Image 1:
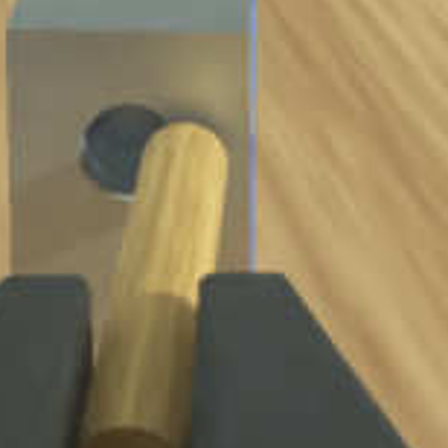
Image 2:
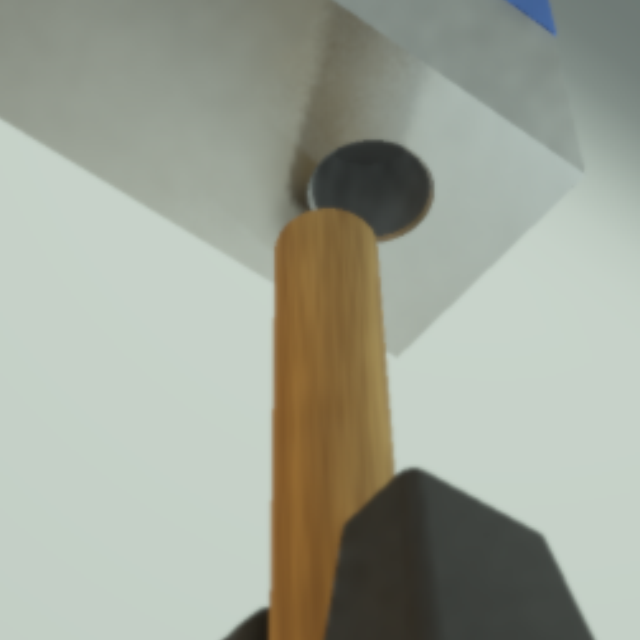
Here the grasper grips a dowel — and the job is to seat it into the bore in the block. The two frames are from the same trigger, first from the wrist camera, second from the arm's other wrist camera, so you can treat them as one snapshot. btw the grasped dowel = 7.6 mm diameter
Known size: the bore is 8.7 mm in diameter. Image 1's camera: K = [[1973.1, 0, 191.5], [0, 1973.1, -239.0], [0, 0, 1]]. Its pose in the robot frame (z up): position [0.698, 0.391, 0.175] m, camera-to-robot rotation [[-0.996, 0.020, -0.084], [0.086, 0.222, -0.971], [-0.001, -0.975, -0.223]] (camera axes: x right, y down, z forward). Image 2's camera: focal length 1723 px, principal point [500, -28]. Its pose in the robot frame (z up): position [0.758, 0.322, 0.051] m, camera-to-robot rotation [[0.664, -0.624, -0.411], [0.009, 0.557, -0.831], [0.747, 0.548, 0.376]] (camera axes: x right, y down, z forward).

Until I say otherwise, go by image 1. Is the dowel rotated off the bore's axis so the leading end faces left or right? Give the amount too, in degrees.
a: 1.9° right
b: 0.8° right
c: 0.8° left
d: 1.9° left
a
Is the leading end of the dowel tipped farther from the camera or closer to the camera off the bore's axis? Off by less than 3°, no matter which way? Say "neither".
neither
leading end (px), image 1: [185, 162]
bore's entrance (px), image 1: [128, 152]
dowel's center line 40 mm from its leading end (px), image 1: [141, 408]
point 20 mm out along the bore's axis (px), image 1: [111, 255]
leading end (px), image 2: [326, 251]
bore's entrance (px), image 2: [371, 192]
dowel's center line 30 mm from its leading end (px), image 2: [336, 555]
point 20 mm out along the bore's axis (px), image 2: [379, 377]
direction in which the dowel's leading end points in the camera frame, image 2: [-0.11, -0.45, 0.89]
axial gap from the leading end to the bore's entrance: 1.8 mm
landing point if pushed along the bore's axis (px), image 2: [326, 236]
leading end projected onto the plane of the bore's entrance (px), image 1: [186, 154]
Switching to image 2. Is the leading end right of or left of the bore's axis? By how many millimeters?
left, 3.4 mm
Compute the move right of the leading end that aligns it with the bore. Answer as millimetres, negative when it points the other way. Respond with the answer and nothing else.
3.4
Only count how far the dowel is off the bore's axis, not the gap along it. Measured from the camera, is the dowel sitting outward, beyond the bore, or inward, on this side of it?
Outward
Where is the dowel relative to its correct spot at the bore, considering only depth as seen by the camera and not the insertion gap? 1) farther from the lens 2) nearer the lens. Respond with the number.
1
